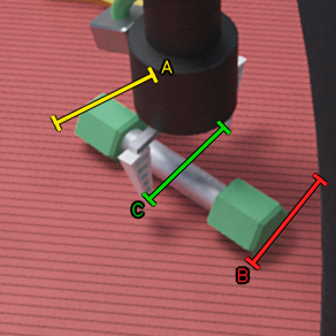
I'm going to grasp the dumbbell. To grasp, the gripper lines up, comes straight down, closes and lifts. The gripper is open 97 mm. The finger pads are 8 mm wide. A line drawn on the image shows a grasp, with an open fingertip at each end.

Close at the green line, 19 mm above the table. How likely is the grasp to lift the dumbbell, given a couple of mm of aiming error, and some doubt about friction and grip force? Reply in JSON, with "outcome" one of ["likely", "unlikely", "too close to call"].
{"outcome": "likely"}
